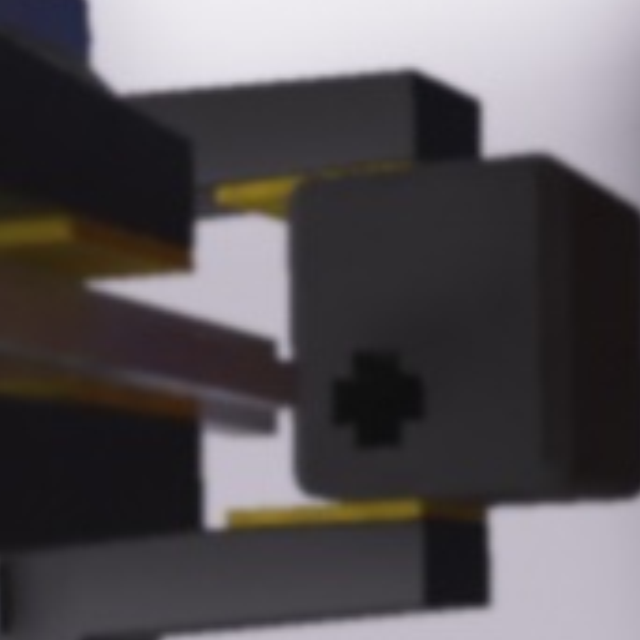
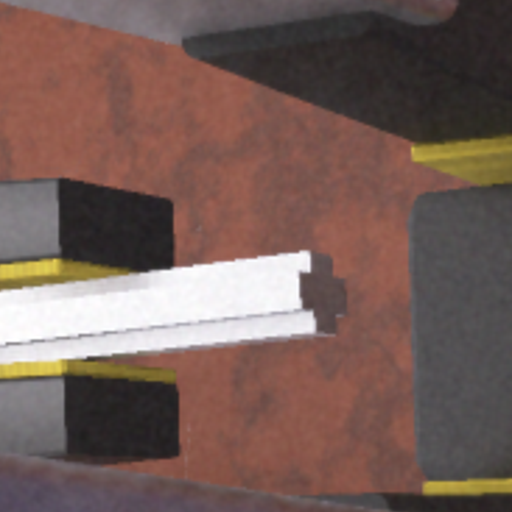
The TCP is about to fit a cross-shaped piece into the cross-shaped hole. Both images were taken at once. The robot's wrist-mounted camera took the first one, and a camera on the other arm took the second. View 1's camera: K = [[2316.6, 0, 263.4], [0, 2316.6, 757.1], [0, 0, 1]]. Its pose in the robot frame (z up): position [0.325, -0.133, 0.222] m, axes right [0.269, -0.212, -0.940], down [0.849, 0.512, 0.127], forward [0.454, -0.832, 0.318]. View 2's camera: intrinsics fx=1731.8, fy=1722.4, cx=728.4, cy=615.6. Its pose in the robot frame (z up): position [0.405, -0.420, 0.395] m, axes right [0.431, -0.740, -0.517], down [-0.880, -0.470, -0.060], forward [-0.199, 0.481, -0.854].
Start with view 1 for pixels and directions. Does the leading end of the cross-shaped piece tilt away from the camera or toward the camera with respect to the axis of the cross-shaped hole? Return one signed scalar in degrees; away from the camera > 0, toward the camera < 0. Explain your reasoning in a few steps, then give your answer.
If it were straight, the cross-shaped piece would be seen about 24° from end-on
It's seen about 28° from end-on
Its back end leans 28 - 24 = 4° away from the camera, so its leading end points toward the camera
Final answer: -4

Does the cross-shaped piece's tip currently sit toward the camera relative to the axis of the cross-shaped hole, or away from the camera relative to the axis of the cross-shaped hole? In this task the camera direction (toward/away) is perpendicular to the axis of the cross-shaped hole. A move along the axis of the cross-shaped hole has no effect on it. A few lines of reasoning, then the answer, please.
View 1: leading end at (259, 389), cross-shaped hole at (377, 398)
View 2: leading end at (323, 293), cross-shaped hole at (450, 288)
Let g be the gap along the axis, d the offset away from view 1's camera, and s the offset downward in view 1
s ≈ 1.3 mm
In view 1 it looks 9.2 mm out along the axis: 0.37 g + 0.93 d - 0.01 s = 9.2
In view 2 it looks 11.9 mm out along the axis: 0.83 g + 0.56 d + 0.05 s = 11.9
Solving: g = 10.4 mm, d = 5.8 mm
Final answer: away

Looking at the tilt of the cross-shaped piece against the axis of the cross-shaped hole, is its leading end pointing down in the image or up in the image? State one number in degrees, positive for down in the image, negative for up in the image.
1

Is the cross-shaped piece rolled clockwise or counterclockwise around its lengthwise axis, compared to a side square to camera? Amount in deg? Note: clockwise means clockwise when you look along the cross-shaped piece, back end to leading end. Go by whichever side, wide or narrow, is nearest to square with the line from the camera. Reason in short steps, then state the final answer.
Across its leading end, its midline runs from (258, 341) to (259, 437)
Square to the camera, that would run from (269, 341) to (248, 436)
So it's rolled about 15° counterclockwise
Final answer: counterclockwise, 15 degrees
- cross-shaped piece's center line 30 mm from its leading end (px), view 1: (52, 340)
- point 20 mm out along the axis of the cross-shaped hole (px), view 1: (279, 376)
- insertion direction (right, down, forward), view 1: [0.40, -0.06, 0.91]
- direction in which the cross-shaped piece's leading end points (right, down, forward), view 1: [0.46, -0.03, 0.89]
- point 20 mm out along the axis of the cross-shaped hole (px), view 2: (284, 304)
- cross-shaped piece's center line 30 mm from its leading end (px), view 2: (75, 323)
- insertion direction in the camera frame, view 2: [0.90, 0.00, -0.43]
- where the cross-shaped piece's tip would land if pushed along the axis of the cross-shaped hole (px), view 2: (413, 284)
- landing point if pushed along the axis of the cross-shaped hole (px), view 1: (309, 400)

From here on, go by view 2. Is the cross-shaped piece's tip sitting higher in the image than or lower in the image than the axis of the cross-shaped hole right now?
higher

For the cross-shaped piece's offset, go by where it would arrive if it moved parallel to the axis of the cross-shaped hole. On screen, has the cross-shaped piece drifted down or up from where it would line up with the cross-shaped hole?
Up

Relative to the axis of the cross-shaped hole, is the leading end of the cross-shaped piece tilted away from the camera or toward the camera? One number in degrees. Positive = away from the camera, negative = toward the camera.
4

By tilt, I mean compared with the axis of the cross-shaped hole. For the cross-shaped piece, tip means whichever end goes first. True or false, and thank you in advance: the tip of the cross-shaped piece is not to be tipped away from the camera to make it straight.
True

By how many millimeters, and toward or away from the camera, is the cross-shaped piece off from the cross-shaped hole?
5.9 mm toward the camera.

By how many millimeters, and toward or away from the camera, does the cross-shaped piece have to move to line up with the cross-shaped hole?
5.9 mm away from the camera.
